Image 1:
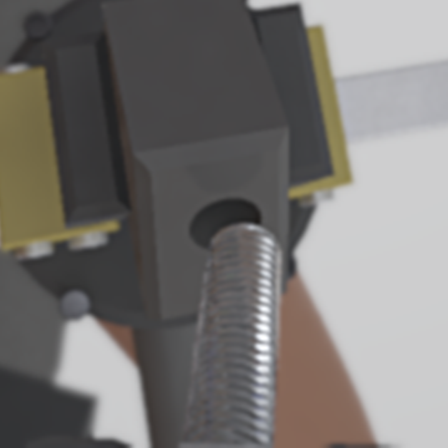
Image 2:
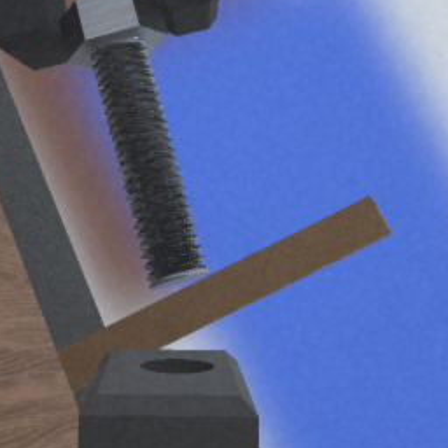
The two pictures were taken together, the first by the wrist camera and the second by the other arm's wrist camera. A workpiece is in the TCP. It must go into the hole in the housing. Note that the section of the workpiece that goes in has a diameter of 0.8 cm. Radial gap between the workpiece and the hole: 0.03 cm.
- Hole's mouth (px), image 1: [225, 224]
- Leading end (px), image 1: [244, 252]
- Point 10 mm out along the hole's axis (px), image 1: [244, 295]
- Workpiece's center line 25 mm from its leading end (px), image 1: [229, 438]
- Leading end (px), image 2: [179, 281]
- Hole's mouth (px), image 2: [177, 365]
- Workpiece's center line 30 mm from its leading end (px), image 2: [120, 59]
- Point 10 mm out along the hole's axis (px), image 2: [177, 276]
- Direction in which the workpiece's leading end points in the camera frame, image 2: [0.26, 0.90, -0.35]
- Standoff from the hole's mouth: 9.0 mm
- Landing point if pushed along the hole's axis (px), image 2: [179, 357]
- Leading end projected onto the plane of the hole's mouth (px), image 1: [227, 190]
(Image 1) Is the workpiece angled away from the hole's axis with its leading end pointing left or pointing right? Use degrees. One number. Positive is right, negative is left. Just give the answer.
13
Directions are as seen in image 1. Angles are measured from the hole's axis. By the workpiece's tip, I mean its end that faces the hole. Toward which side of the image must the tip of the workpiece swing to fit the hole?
Left
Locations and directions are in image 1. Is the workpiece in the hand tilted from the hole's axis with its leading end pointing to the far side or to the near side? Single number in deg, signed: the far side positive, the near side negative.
14
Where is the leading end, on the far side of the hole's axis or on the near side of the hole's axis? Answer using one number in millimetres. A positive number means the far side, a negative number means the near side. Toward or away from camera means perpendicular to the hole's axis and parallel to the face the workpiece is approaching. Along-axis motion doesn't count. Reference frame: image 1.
-5.4
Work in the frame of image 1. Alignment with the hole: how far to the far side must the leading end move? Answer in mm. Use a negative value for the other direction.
5.4
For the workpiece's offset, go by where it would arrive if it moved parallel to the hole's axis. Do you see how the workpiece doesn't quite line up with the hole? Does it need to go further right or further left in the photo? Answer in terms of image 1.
It needs to go further left.
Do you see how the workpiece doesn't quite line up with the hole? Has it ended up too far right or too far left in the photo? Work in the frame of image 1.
It's ended up too far right.
